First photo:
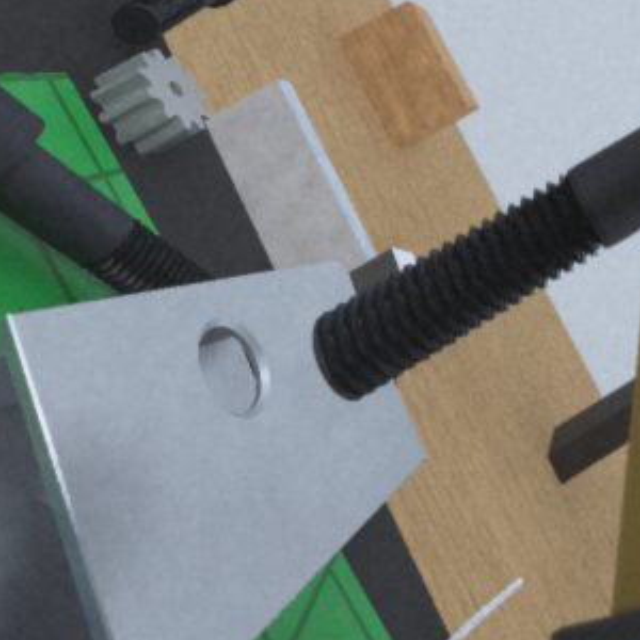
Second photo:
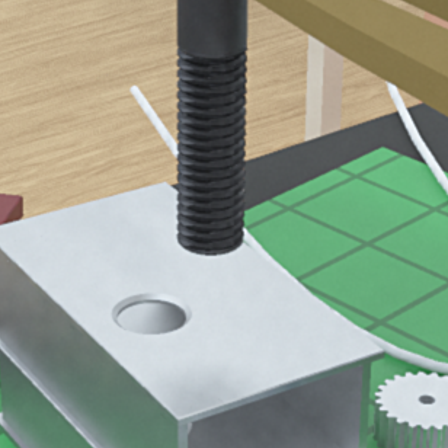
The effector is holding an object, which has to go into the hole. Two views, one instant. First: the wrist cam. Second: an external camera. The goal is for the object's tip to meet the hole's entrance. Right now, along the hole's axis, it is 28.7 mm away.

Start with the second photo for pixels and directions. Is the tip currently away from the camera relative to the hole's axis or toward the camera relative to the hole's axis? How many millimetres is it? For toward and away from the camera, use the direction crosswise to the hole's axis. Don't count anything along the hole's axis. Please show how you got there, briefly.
The second photo: tip at (210, 240), hole at (151, 313)
The first photo: tip at (338, 358), hole at (236, 365)
Let g be the gap along the axis, d the offset away from the second photo's camera, and s the offset to the right in the second photo
s ≈ 17.3 mm
In the second photo it looks 20.8 mm out along the axis: 0.86 g + 0.51 d - 0.01 s = 20.8
In the first photo it looks 9.6 mm across the axis (down is positive): 0.6 d + 0.8 s = 9.6
Solving: g = 28.6 mm, d = -7.1 mm
=> Toward, 7.1 mm
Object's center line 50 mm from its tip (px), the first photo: (544, 234)
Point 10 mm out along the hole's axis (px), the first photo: (275, 342)
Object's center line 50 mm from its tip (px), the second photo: (211, 81)
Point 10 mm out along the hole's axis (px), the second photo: (151, 284)
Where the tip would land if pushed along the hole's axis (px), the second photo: (209, 326)
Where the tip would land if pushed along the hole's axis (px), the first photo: (213, 432)
